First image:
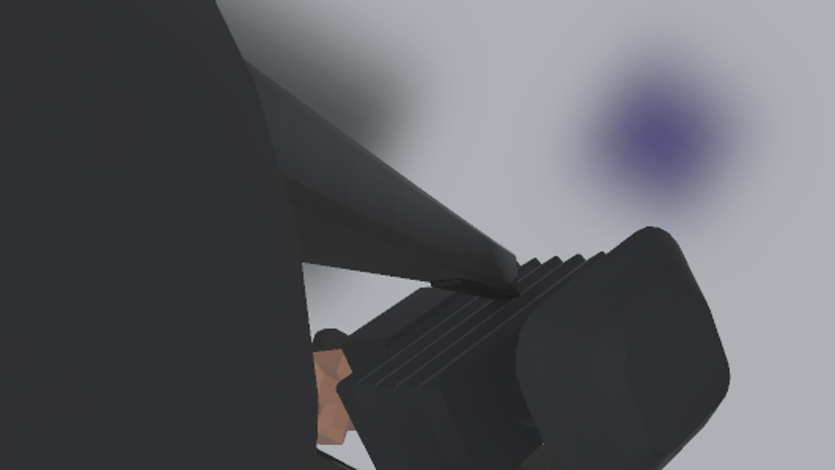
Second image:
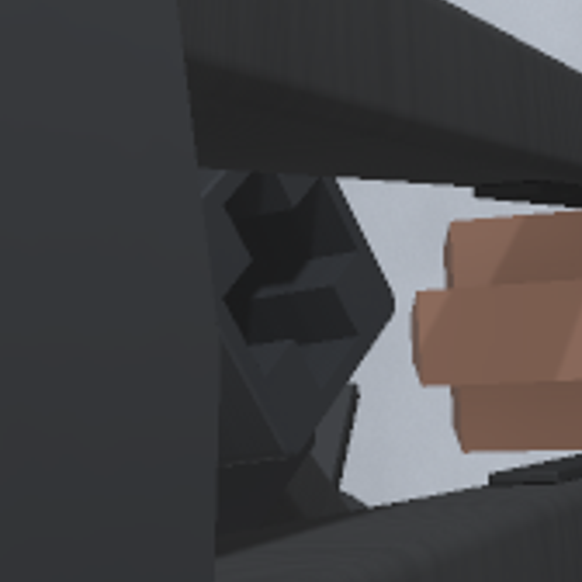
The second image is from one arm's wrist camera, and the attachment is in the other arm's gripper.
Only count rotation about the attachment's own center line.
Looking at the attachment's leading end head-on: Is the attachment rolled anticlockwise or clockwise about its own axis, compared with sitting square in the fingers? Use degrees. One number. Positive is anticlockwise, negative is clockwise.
-29
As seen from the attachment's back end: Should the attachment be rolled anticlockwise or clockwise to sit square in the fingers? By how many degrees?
clockwise, 29 degrees
